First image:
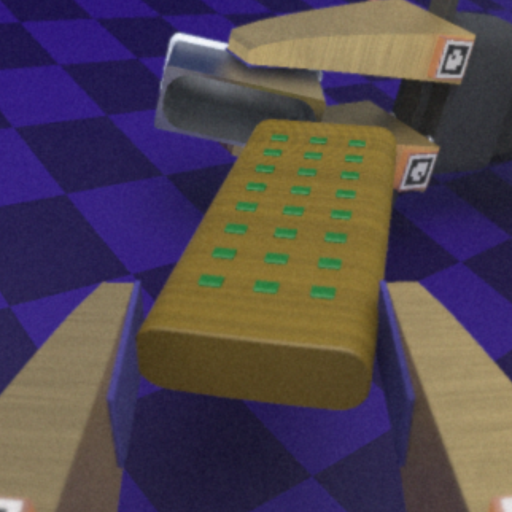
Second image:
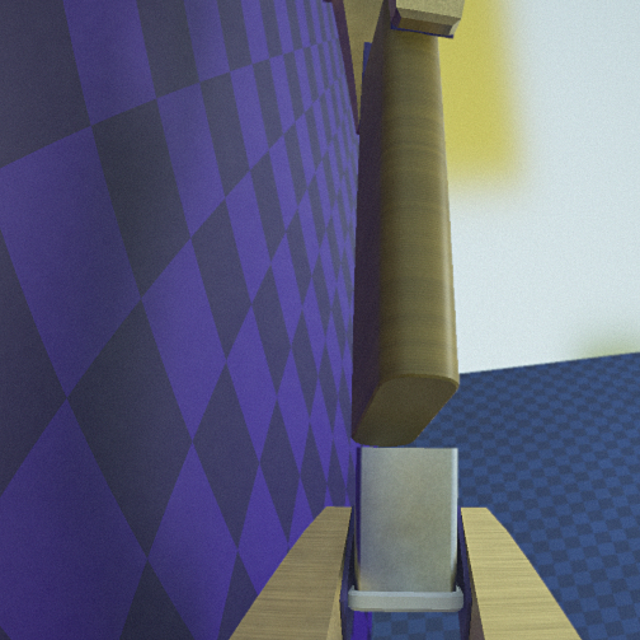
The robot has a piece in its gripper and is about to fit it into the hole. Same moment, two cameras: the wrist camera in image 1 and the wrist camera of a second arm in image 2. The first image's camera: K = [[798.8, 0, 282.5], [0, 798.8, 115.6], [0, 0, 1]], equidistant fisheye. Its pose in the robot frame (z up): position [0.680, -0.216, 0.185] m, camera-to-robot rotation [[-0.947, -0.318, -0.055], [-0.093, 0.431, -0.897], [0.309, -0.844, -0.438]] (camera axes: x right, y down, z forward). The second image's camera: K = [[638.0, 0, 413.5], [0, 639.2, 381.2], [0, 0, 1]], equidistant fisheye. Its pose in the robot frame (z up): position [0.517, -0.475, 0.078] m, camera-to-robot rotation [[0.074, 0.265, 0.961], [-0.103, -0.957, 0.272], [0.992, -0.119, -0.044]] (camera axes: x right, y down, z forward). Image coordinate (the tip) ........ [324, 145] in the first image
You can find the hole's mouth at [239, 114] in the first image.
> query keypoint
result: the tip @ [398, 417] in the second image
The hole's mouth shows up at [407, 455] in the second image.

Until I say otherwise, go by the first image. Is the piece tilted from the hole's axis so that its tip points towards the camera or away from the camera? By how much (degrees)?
2.3 degrees away
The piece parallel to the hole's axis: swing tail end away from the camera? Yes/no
yes
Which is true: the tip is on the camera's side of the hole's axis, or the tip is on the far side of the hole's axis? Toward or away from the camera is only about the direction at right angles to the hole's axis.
far side
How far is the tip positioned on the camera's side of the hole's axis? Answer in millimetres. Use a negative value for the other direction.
-11.1
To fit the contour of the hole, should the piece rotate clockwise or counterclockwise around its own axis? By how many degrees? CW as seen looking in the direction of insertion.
13.5 degrees clockwise
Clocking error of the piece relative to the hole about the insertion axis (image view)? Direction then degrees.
CCW 13.5 deg
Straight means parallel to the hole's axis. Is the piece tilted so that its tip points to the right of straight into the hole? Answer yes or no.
yes
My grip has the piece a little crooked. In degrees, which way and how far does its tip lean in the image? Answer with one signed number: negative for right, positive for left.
-11.6°
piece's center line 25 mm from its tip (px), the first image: [314, 175]
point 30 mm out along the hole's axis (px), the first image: [238, 150]
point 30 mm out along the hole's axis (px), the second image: [409, 340]
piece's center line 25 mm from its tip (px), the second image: [397, 313]
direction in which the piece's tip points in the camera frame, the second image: [0.02, 0.93, -0.37]
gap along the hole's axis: 6.4 mm
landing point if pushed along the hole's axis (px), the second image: [398, 447]
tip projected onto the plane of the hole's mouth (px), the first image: [322, 137]
